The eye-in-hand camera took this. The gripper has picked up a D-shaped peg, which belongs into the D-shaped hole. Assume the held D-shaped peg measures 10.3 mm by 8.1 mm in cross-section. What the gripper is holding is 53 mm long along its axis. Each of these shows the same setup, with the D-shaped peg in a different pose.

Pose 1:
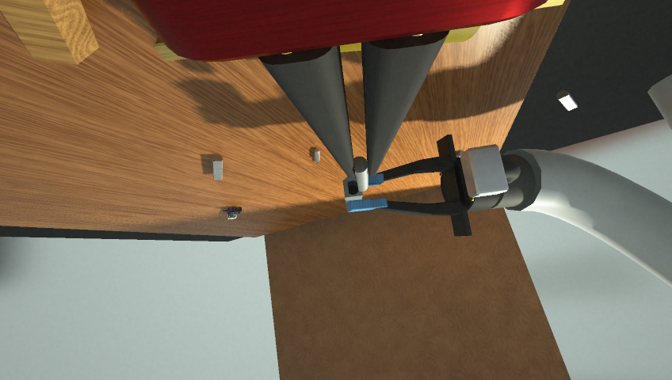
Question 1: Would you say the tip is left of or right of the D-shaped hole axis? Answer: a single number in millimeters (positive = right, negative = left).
7
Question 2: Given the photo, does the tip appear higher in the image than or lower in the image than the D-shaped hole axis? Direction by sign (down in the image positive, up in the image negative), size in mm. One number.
0
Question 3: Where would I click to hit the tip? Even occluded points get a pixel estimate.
[361, 185]

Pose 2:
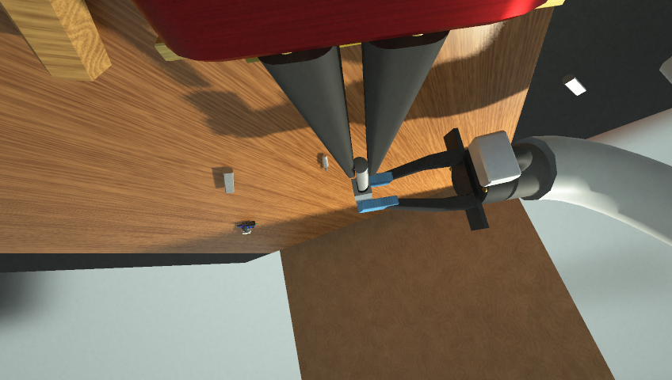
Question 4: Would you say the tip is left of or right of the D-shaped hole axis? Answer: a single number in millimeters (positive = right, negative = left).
0
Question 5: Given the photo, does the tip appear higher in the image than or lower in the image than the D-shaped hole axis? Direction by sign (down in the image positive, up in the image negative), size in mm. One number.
0
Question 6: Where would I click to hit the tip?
[361, 184]

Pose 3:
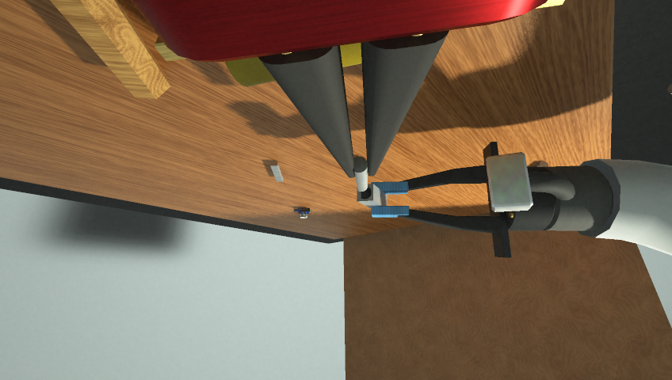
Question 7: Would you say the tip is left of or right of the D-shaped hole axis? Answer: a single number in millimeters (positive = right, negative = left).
4
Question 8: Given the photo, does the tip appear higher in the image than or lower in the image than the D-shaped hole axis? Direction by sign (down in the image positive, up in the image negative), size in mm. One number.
-1
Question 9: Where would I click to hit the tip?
[361, 185]

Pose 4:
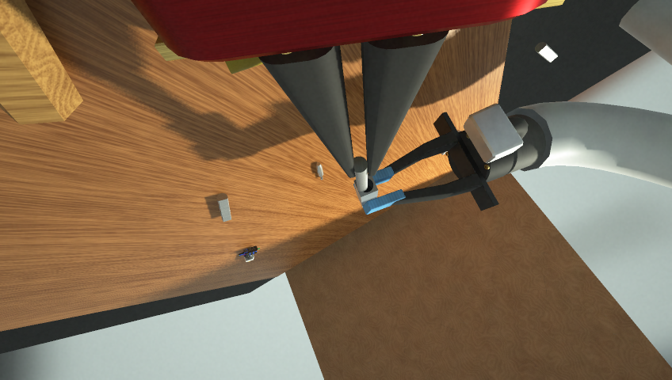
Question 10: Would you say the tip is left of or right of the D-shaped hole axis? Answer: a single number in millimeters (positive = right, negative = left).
-4
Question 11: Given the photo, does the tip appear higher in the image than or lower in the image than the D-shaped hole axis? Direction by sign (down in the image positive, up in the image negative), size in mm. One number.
0
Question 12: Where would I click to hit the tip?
[361, 185]

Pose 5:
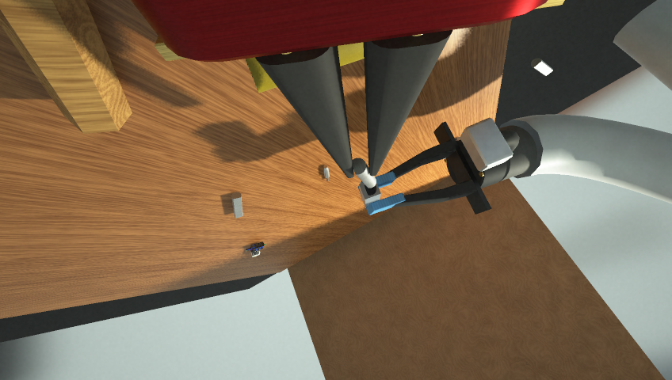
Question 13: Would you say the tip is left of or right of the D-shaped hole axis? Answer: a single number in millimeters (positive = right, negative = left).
0
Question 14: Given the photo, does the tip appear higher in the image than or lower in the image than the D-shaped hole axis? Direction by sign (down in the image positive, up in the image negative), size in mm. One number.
-1
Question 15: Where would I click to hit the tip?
[369, 181]

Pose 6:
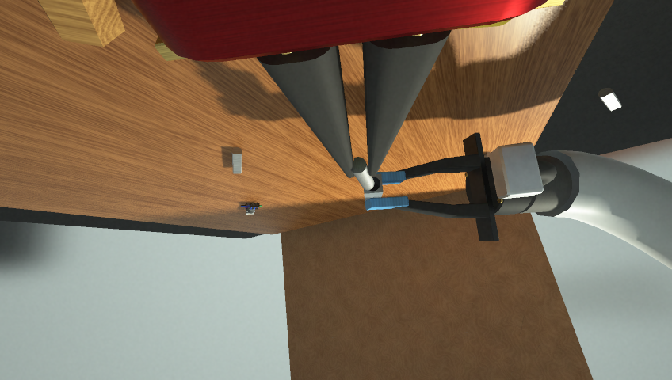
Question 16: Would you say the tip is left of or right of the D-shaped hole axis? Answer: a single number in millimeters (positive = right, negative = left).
-4
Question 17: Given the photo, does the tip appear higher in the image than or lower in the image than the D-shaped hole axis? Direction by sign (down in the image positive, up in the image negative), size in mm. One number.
0
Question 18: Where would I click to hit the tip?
[367, 183]

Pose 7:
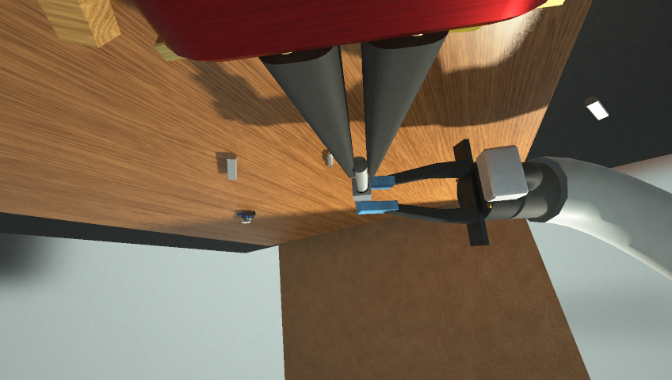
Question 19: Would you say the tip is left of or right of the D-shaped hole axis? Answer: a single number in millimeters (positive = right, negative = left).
0
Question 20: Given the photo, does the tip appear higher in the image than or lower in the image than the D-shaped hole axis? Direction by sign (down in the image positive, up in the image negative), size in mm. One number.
0
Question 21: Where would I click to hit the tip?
[361, 185]

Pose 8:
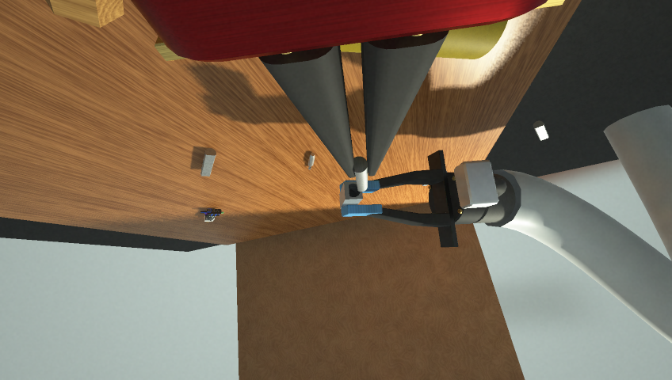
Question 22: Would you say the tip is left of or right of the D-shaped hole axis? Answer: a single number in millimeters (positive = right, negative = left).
5
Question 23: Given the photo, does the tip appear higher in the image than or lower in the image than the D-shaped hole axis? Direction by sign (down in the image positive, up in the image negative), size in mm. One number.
-1
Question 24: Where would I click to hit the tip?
[361, 185]
